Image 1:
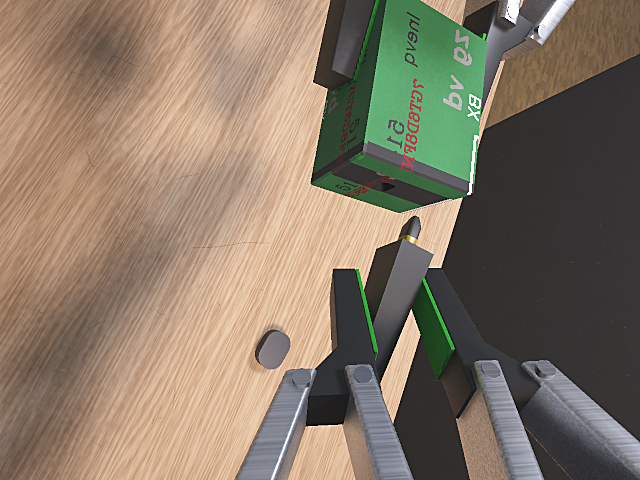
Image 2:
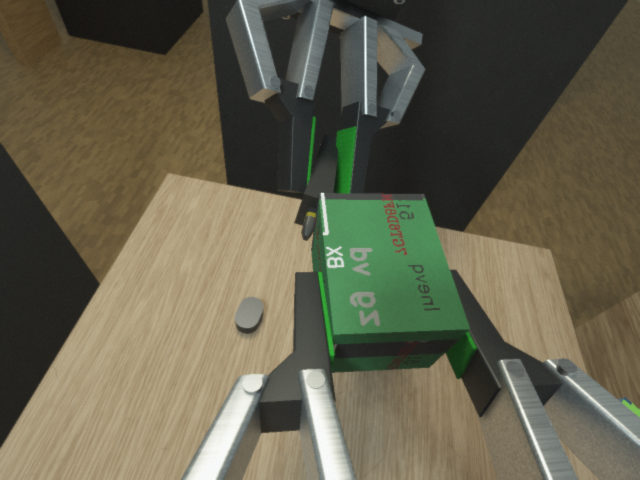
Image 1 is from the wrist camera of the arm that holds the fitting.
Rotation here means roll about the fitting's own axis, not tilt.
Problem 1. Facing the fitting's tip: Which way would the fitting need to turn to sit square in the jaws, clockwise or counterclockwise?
Clockwise
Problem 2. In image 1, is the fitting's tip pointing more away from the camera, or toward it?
Away
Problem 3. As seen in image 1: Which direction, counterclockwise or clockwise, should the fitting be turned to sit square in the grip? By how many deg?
12° counterclockwise
